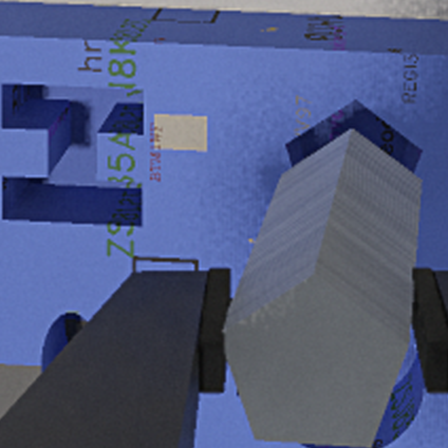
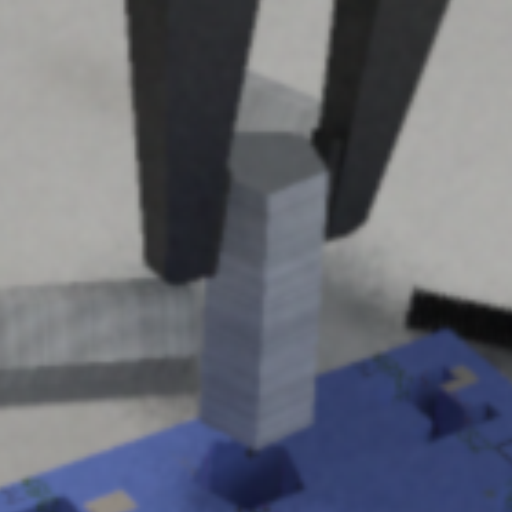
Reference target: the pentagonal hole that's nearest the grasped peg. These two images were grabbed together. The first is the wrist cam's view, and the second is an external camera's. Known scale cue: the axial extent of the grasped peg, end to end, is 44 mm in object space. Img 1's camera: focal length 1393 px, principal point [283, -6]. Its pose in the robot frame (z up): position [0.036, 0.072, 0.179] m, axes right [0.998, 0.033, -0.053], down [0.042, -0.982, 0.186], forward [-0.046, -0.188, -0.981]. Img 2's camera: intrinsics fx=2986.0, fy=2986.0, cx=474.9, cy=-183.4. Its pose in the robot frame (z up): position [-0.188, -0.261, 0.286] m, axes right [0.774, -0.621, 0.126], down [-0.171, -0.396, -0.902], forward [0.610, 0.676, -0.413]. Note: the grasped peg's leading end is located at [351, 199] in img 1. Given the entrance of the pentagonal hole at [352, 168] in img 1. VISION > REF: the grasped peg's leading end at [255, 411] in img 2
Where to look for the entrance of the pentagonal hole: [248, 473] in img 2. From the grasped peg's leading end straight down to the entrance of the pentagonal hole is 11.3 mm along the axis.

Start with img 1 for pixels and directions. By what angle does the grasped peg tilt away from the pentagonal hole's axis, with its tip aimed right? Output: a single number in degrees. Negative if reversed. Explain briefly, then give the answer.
Tip at [351, 199]
30 mm back along its center line: [327, 303]
If it were straight, that would be at [349, 303]
The difference has a component of 21.9 px left
At about 10.51 px/mm, that's 21.9 / 10.51 = 2.1 mm
Its tail end leans asin(2.1 / 30) = 4° that way, so its tip points right
=> 4
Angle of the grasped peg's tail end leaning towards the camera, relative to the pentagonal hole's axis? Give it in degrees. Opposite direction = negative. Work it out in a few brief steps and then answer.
Tip at [351, 199]
30 mm back along its center line: [327, 303]
If it were straight, that would be at [349, 303]
The difference has a component of 0.6 px away from the camera
At about 9.88 px/mm, that's 0.6 / 9.88 = 0.1 mm
Its tail end leans asin(0.1 / 30) = 0° that way
=> 0
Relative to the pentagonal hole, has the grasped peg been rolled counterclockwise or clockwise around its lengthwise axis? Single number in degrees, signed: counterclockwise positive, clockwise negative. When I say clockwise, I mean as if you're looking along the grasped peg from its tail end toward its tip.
2
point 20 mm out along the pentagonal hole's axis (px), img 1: [352, 225]
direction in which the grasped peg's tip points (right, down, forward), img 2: [-0.07, 0.89, 0.46]
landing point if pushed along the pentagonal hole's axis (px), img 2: [248, 473]
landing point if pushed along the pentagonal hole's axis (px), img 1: [351, 169]
